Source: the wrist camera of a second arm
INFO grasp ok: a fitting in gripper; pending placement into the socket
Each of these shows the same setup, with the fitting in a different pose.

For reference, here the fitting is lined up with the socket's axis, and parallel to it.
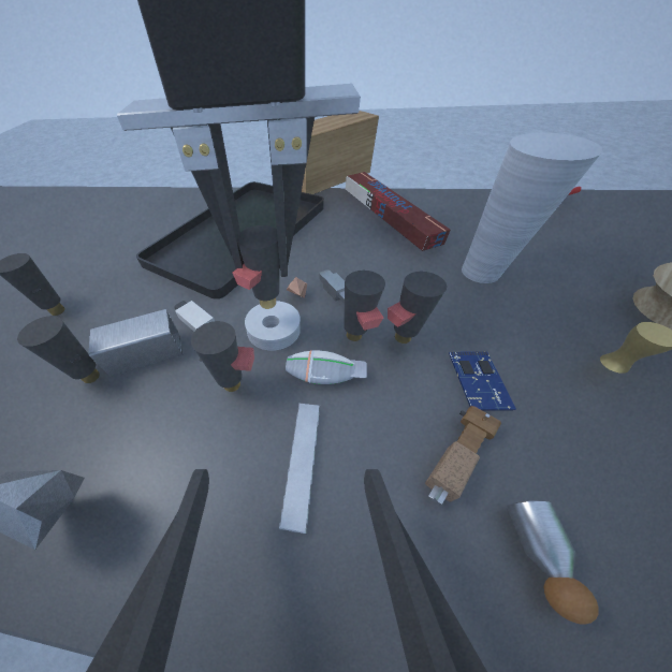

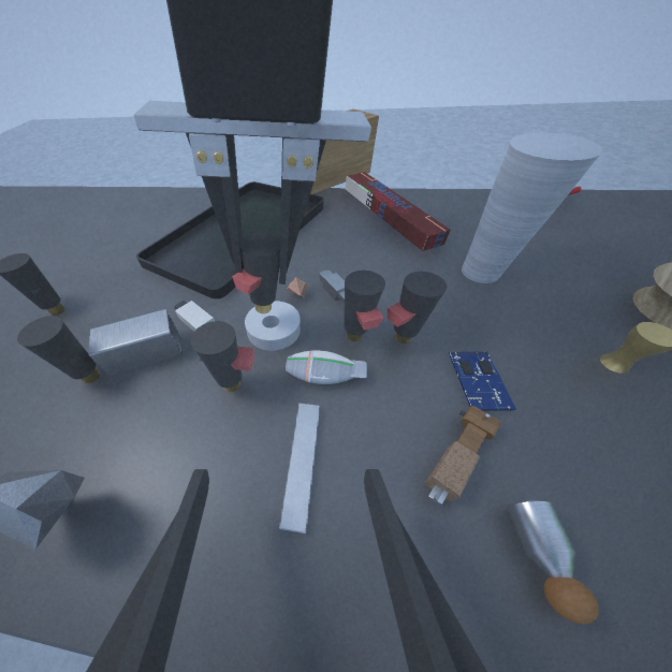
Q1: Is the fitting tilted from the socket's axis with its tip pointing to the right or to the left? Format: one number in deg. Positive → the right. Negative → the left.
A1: -5
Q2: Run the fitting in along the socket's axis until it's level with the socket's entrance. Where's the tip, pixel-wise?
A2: [265, 321]
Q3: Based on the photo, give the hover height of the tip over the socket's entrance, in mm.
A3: 14.9 mm

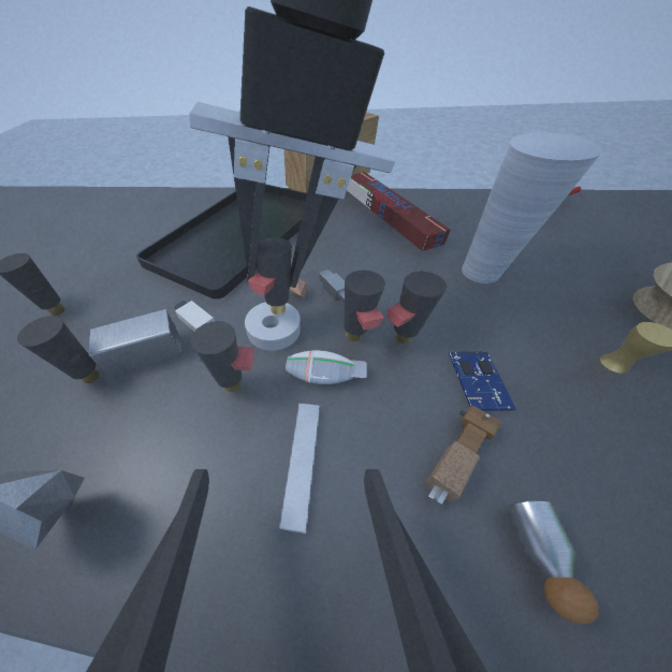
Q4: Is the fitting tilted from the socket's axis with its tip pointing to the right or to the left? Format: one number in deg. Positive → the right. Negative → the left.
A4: 0
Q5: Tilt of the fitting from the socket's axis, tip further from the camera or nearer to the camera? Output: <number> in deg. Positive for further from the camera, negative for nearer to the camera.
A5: -3
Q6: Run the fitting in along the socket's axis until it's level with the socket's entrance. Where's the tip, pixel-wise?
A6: [278, 314]
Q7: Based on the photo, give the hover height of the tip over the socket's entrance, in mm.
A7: 5.2 mm
